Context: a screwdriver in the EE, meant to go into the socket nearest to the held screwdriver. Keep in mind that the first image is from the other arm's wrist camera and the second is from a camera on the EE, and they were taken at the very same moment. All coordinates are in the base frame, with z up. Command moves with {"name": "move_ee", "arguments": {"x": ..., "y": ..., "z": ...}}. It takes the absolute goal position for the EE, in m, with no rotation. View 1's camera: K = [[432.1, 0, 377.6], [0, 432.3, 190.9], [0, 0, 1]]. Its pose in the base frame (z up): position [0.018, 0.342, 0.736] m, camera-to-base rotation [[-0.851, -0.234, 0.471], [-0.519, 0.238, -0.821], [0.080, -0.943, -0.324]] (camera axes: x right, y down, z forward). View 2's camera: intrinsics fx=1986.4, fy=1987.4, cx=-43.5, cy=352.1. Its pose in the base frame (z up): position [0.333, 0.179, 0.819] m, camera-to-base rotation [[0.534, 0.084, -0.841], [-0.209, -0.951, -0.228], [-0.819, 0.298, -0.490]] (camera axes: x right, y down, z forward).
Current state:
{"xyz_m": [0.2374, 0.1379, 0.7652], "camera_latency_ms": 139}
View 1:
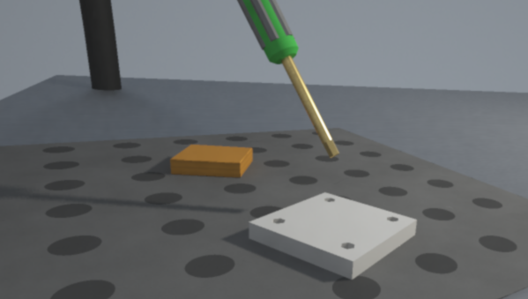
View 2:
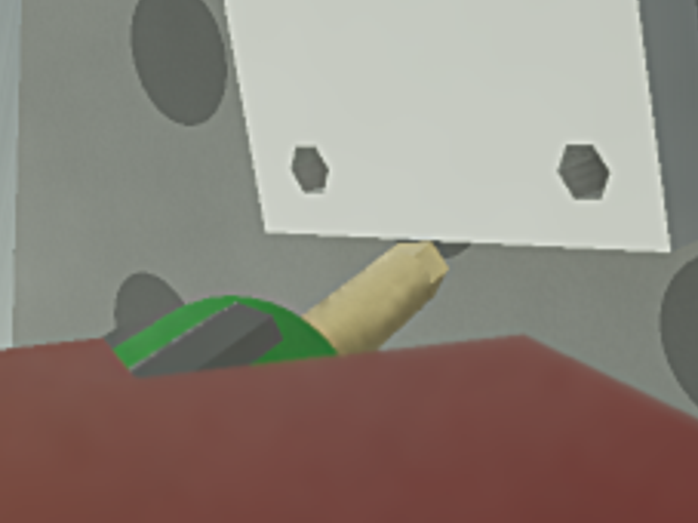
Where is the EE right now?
[0.2374, 0.1379, 0.7652]
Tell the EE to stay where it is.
{"name": "move_ee", "arguments": {"x": 0.2374, "y": 0.1379, "z": 0.7652}}
